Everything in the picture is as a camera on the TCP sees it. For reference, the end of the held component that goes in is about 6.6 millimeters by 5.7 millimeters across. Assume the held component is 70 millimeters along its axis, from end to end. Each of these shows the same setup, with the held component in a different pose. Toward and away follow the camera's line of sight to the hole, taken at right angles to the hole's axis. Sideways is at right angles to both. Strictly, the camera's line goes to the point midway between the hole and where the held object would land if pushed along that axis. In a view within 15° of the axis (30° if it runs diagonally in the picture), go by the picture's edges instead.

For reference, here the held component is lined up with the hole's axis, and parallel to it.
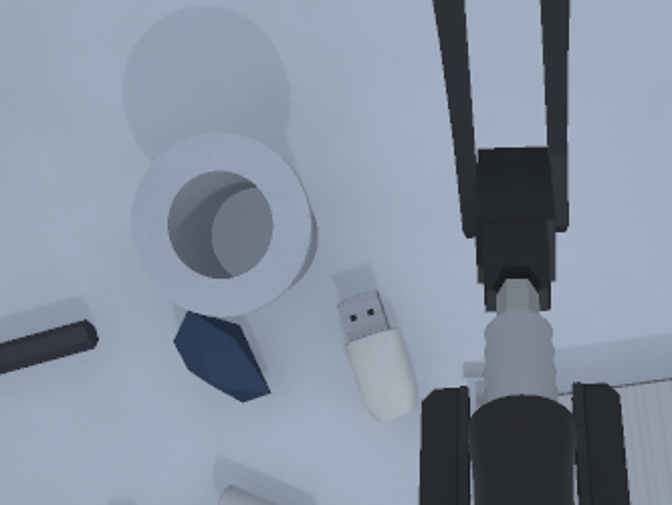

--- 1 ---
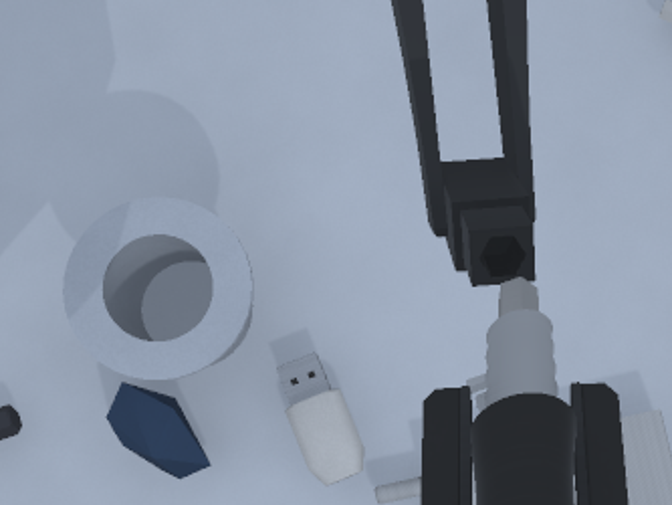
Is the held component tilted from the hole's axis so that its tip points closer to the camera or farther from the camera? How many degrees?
4.9° closer

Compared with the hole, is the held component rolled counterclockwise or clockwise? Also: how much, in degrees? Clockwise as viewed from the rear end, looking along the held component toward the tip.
20.5° counterclockwise

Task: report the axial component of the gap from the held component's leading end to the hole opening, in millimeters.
8.8

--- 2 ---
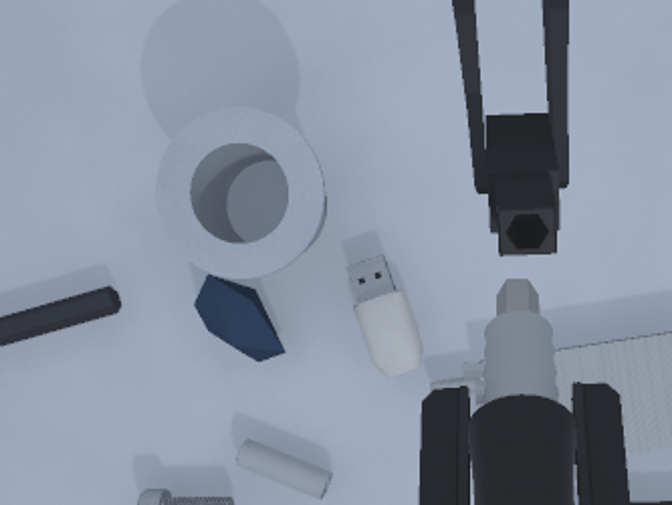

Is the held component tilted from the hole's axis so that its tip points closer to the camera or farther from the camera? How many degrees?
0.8° farther

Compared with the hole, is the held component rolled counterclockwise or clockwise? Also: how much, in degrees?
0.0°

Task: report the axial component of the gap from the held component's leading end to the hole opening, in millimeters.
27.9

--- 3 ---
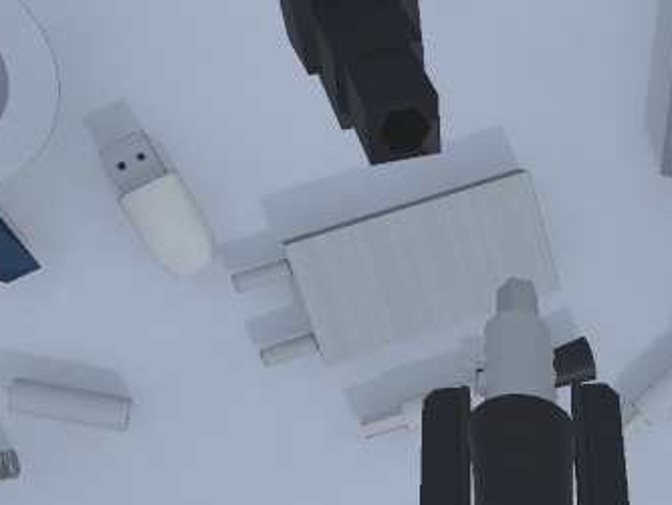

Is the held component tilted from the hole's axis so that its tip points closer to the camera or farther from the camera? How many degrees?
19.0° farther

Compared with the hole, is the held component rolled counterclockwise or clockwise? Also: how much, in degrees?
15.4° clockwise

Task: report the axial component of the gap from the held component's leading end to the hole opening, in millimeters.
10.3

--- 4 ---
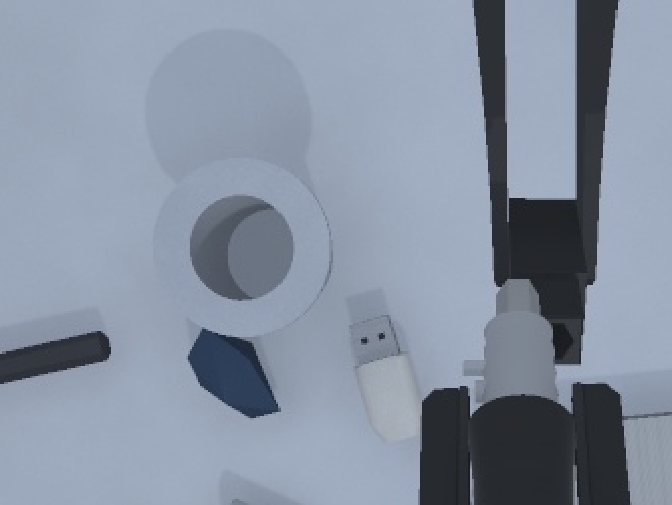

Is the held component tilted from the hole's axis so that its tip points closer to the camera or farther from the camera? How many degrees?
0.0°

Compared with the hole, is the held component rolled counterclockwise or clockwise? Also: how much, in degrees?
0.3° counterclockwise

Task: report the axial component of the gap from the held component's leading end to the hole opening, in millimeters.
4.9

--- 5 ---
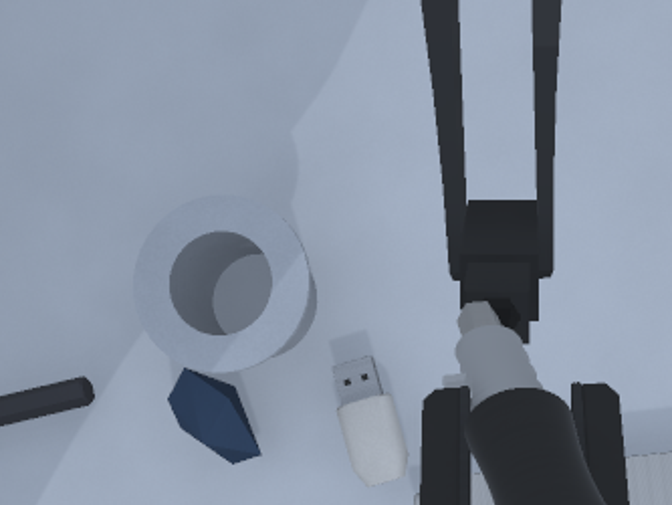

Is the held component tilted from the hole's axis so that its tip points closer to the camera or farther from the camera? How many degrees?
1.5° farther

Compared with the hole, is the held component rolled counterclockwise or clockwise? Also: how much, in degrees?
1.5° counterclockwise

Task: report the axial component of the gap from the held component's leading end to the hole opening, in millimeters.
3.3

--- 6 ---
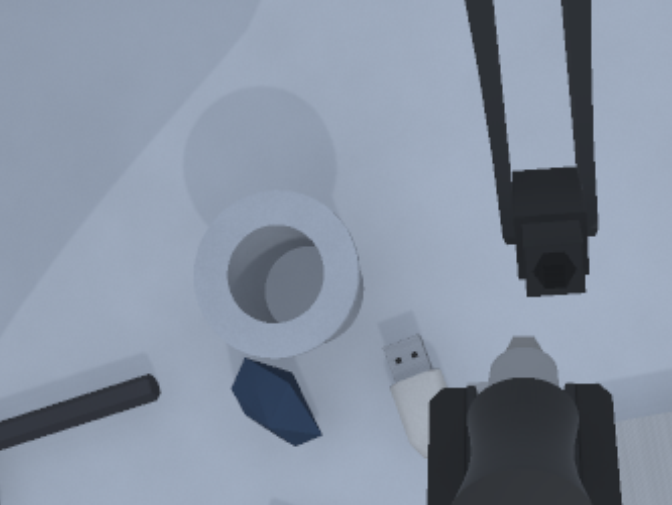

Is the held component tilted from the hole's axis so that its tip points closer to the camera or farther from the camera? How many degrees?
11.8° farther

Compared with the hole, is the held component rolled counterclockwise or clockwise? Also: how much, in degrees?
2.6° clockwise

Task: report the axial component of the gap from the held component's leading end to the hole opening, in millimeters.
21.6

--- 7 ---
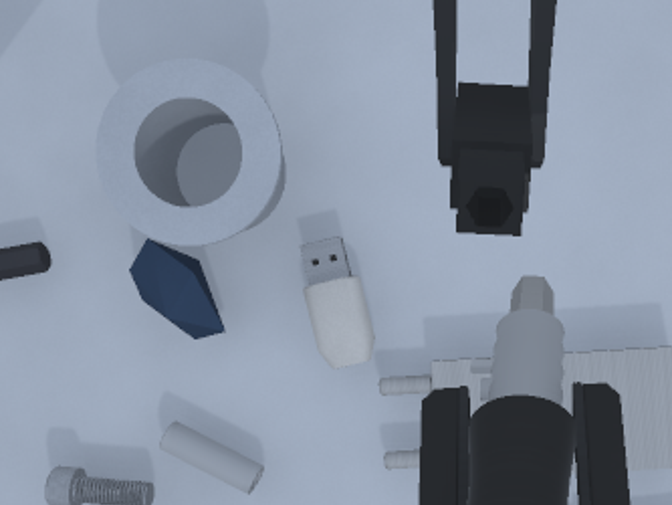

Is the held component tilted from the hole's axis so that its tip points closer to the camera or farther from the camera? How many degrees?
0.9° closer

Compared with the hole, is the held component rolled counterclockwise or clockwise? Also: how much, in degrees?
3.1° counterclockwise

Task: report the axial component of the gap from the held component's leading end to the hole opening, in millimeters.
10.1
